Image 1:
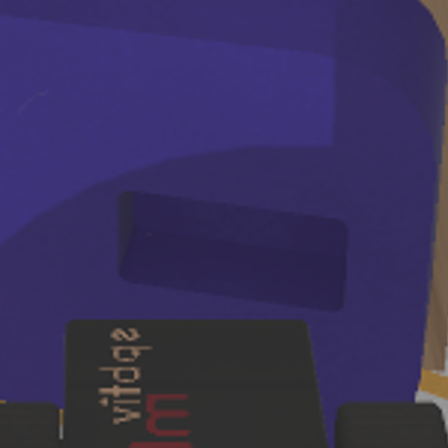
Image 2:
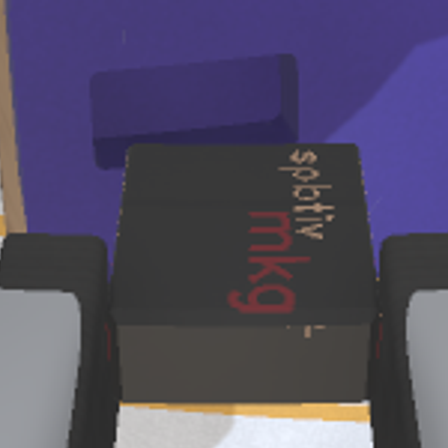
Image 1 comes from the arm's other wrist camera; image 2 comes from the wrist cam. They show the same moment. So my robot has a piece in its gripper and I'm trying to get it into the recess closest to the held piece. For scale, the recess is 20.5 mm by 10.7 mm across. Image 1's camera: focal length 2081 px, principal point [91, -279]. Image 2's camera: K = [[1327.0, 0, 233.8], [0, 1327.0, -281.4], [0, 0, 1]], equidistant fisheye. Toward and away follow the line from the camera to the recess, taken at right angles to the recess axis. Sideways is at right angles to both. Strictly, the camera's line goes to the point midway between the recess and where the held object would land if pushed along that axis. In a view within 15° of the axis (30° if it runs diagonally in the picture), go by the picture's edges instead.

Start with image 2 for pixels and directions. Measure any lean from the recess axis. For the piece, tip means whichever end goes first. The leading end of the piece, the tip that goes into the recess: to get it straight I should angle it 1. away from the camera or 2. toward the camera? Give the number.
1
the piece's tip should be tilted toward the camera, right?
no
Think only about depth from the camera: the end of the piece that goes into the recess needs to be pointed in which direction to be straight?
Away from the camera
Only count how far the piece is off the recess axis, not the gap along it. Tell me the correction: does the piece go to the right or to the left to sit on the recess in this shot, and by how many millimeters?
To the left, 1 millimeter
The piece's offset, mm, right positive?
1 mm
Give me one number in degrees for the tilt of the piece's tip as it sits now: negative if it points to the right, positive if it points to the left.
-15°
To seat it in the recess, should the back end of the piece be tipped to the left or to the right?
right
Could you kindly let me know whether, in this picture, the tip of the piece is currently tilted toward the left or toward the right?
The tip is tilted toward the right.
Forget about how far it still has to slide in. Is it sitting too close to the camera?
No
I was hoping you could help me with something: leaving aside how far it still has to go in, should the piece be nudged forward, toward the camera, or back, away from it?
forward
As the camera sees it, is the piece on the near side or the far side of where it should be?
the far side
